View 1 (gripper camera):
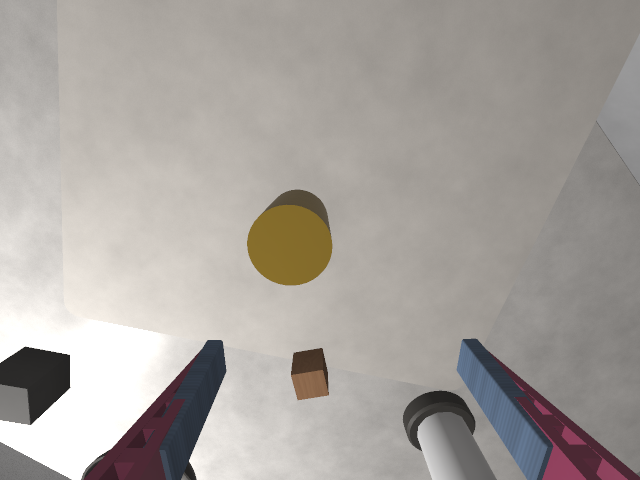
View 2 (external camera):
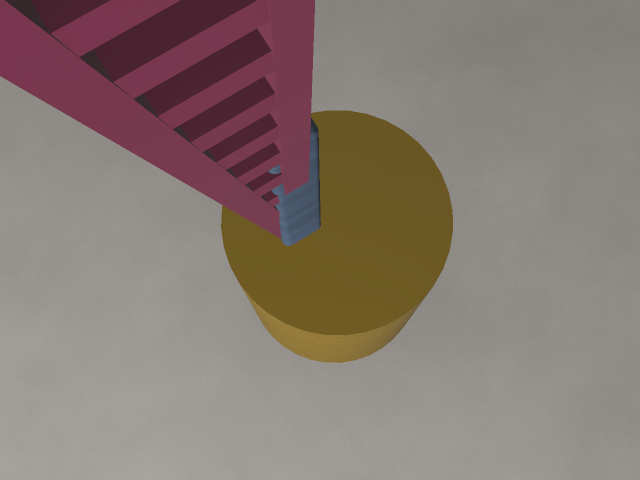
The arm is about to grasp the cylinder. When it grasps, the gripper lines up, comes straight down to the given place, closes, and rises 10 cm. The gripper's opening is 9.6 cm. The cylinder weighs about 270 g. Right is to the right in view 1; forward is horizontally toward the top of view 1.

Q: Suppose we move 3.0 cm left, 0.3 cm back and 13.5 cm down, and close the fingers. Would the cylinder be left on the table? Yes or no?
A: No

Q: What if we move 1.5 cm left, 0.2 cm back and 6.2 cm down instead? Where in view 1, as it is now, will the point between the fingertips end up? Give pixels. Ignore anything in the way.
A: (310, 288)

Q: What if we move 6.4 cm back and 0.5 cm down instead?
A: (338, 455)

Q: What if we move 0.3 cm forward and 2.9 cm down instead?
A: (337, 310)
